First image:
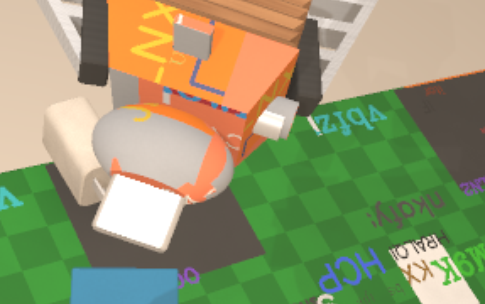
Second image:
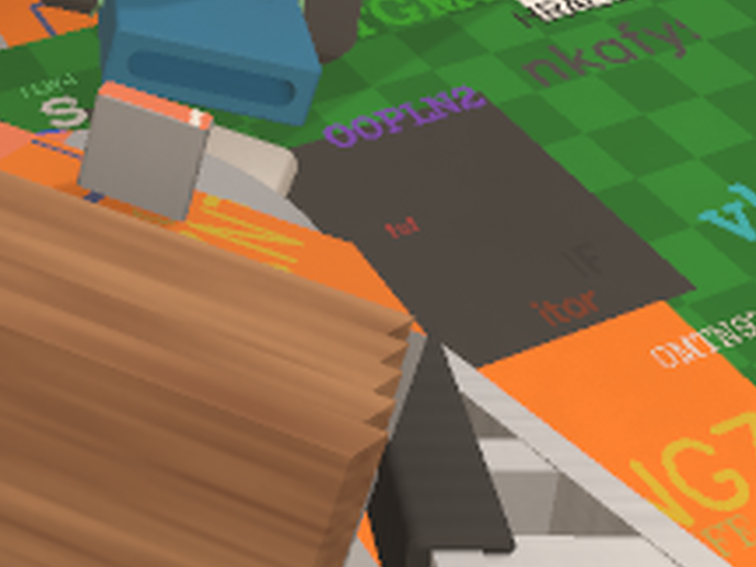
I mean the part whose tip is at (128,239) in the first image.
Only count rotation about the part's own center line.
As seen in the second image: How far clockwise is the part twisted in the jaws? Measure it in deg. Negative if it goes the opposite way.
11
